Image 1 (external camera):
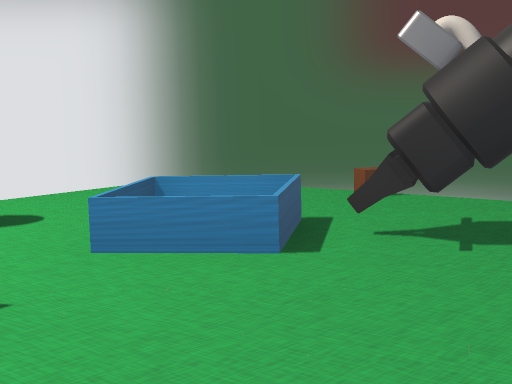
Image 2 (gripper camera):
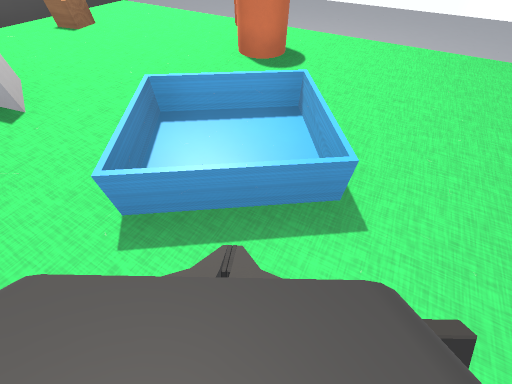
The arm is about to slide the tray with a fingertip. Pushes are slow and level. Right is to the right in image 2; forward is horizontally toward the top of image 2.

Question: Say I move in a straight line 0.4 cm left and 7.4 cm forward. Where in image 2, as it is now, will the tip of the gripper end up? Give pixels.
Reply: (234, 155)

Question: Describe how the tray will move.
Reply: It slides along with almost no turn.
